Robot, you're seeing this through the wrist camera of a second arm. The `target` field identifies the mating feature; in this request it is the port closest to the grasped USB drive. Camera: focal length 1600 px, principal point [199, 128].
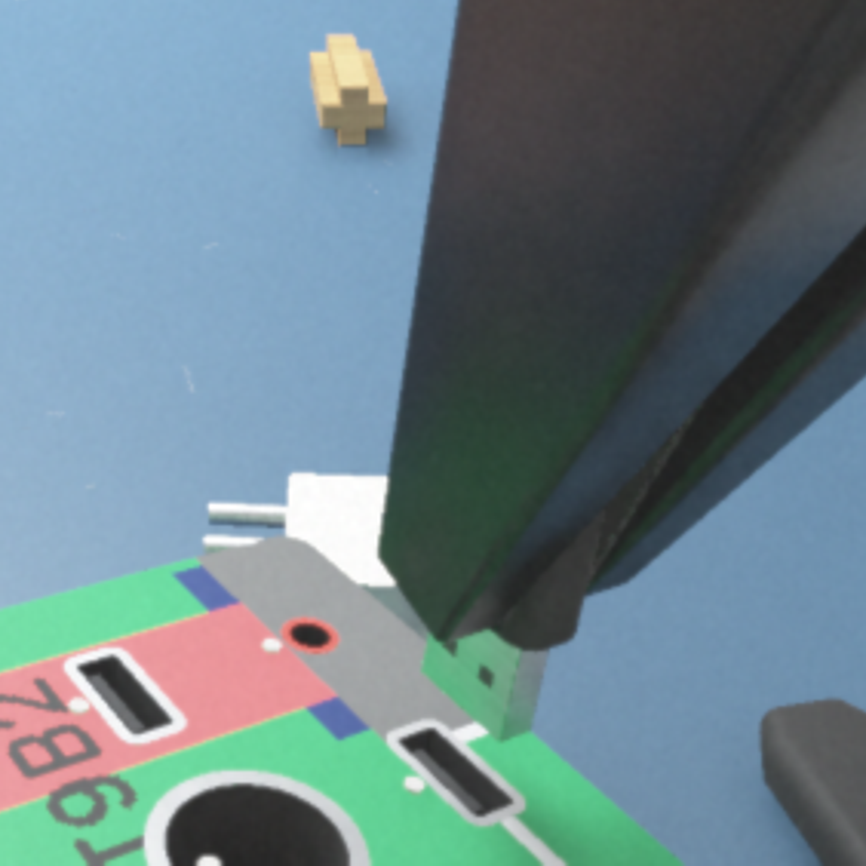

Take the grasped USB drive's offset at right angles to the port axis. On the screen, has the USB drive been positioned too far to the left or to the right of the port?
It has been positioned too far to the right.
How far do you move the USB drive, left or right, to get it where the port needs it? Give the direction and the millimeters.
0.6 mm left
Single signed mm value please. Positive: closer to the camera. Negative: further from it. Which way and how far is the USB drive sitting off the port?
-1.5
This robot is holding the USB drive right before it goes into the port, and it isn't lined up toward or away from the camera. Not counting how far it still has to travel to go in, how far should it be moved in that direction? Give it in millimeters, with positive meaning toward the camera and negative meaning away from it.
+1.5 mm
